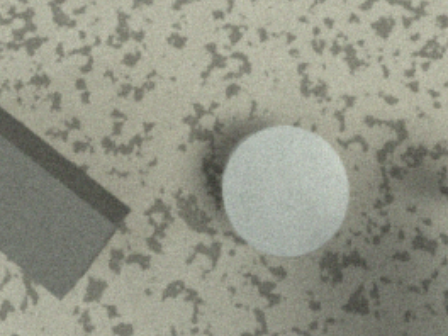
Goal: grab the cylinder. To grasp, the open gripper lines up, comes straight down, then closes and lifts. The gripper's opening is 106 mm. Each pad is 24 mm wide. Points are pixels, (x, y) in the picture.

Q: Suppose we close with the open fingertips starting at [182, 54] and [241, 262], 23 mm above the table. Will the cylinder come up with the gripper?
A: No.
